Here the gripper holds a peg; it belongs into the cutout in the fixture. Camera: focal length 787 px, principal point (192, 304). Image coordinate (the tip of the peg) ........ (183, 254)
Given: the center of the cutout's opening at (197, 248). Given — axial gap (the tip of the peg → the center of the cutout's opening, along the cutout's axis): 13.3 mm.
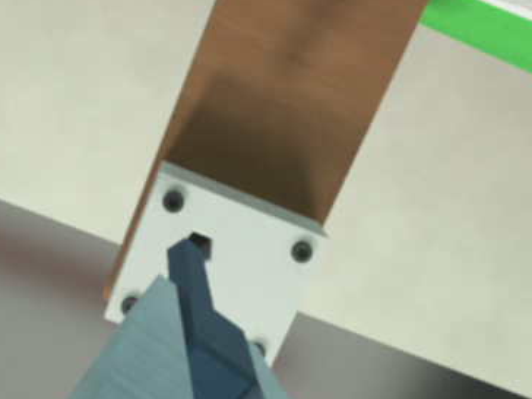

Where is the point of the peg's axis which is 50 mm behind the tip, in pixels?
(194, 336)
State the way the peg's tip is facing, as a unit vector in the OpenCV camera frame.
[-0.05, -0.34, 0.94]
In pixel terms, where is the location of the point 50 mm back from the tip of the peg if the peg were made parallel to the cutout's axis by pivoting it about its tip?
(184, 332)
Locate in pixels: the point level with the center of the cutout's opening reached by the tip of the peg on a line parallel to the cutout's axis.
(183, 240)
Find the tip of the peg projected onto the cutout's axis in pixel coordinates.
(198, 263)
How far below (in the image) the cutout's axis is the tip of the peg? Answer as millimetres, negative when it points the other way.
-2.1
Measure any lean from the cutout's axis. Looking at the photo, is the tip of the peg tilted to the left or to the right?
To the left.
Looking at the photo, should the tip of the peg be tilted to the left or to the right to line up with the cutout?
To the right.
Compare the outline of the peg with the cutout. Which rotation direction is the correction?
Counterclockwise
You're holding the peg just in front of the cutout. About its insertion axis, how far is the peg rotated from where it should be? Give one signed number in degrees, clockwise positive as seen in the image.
+16.6°
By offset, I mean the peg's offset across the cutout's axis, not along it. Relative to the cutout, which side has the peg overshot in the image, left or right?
Left
